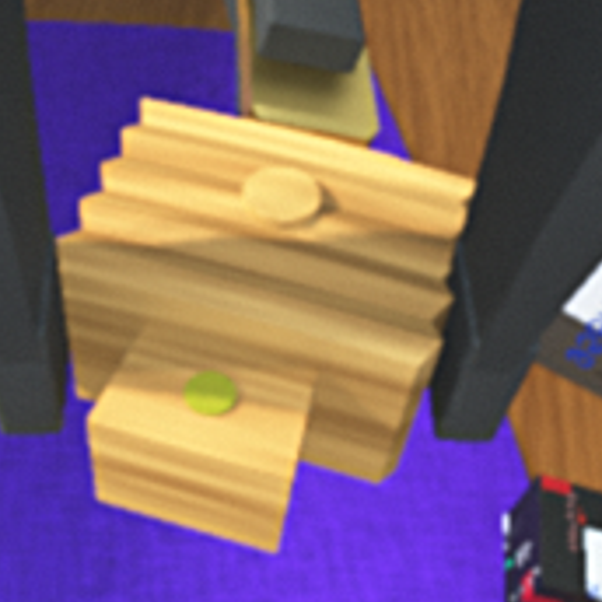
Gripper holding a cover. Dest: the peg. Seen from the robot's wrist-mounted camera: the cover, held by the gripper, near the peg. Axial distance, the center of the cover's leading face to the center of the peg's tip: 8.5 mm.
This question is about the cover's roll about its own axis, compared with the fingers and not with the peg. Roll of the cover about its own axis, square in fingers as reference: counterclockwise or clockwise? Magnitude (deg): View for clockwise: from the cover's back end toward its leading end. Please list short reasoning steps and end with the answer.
Across its leading end, its midline runs from (240, 141) to (396, 181)
Square in the fingers, that would run from (240, 142) to (396, 181)
So it's rolled about 0°
=> 0 degrees
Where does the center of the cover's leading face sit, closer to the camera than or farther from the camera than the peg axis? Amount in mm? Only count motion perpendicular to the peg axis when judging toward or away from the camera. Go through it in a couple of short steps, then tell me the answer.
Leading end at (318, 160), peg at (311, 135)
Gap along the axis ≈ 8.5 mm
Pushed straight on, it lands at (315, 127)
Its miss has a component of 8.1 px closer to the camera
Scale that way ≈ 4.09 px/mm
Offset = 8.1 / 4.09 = 2.0 mm
=> 2.0 mm closer
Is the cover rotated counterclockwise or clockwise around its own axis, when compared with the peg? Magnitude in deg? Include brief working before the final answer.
Across its leading end, its midline runs from (240, 141) to (396, 181)
Matched to the peg, that would run from (242, 130) to (392, 192)
So it's rolled about 11° counterclockwise
=> 11 degrees counterclockwise
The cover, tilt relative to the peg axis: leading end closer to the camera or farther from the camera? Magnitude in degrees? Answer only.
6 degrees farther
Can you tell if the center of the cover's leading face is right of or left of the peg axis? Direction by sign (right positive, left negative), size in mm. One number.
0.7
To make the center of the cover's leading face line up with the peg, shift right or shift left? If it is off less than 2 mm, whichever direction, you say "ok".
ok
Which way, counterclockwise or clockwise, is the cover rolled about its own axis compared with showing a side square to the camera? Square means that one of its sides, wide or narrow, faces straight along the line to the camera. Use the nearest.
counterclockwise
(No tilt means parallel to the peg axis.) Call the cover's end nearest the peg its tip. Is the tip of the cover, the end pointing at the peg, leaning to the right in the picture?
Yes
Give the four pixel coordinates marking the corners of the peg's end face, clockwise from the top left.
(259, 119), (368, 139), (361, 152), (254, 132)
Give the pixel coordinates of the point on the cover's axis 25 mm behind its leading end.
(278, 259)
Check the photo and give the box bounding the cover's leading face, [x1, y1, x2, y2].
[239, 117, 402, 204]
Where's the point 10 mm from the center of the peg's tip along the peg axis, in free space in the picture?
(315, 174)
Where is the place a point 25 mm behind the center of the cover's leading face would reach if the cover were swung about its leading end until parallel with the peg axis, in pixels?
(327, 272)
